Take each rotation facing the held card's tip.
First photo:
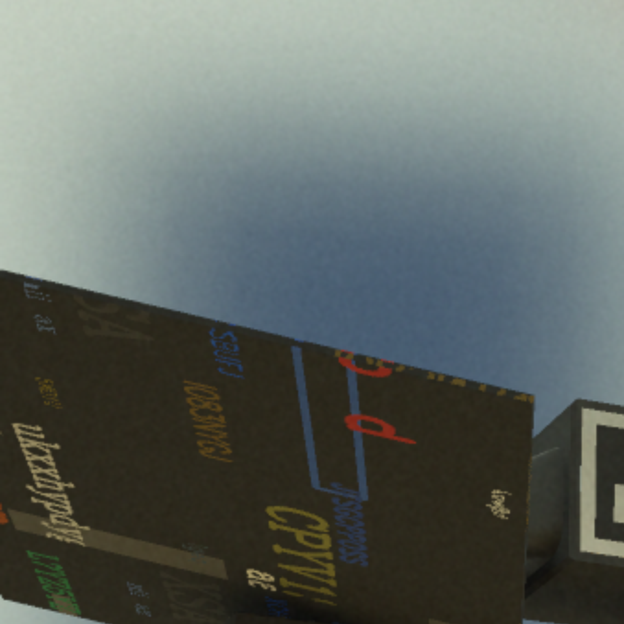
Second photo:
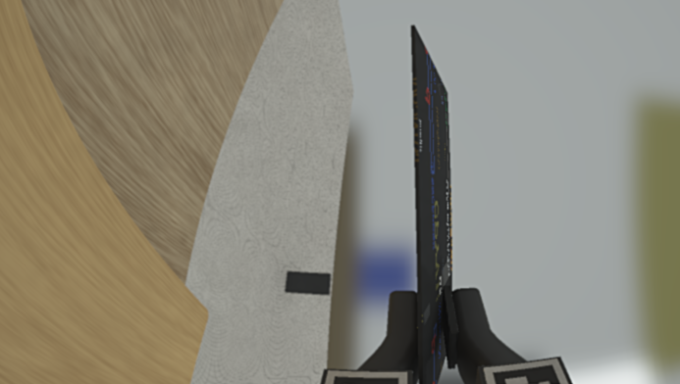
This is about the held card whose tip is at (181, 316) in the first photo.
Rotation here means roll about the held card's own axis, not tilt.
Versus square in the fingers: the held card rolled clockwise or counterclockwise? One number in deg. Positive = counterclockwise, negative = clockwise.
-13
